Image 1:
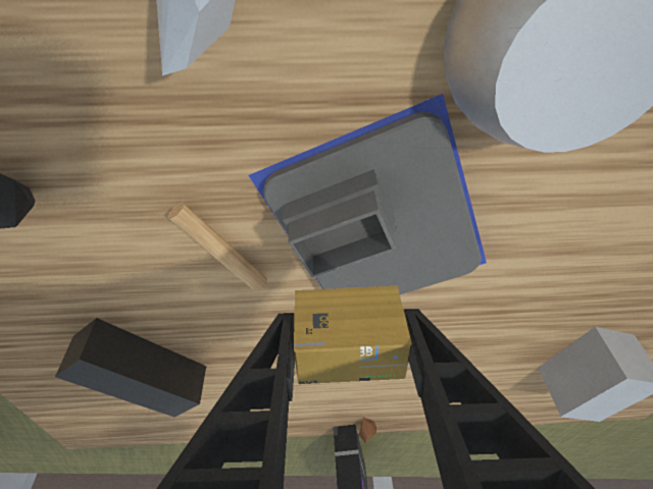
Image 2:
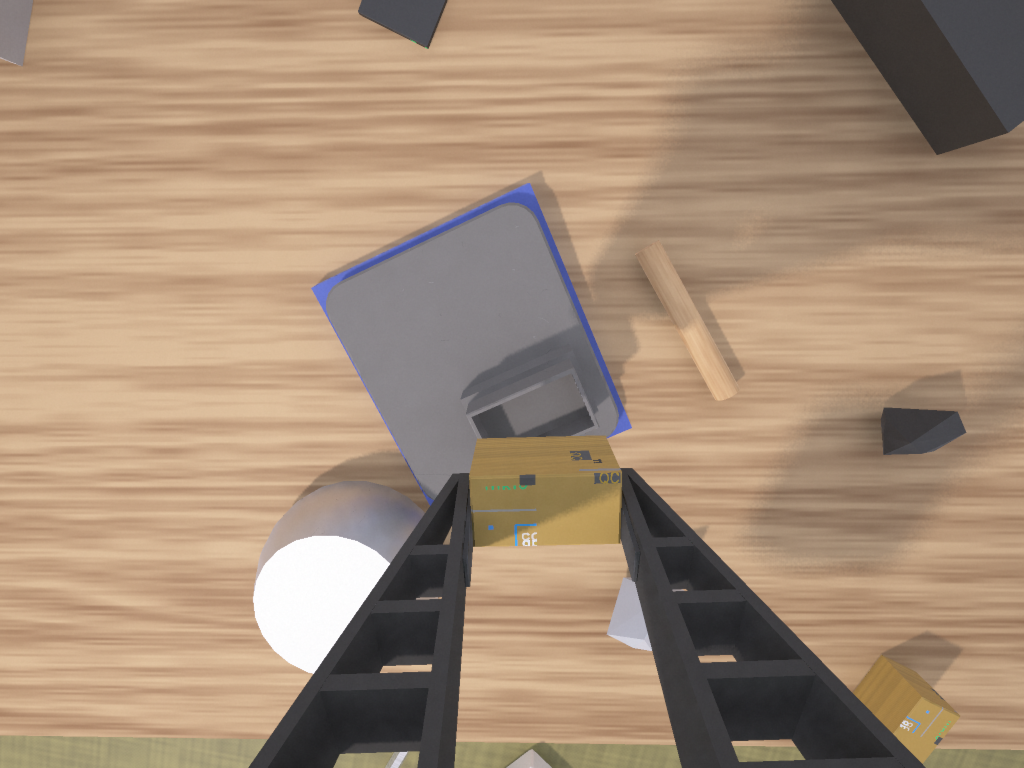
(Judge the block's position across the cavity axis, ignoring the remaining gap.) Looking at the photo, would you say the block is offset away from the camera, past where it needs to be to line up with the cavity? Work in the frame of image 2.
Yes
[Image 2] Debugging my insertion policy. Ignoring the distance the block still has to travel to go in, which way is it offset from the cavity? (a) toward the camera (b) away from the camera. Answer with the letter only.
b
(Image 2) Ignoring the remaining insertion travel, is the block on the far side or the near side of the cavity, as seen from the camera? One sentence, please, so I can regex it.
It is on the far side.
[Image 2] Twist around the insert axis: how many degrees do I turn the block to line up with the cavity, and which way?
22.6°, counterclockwise
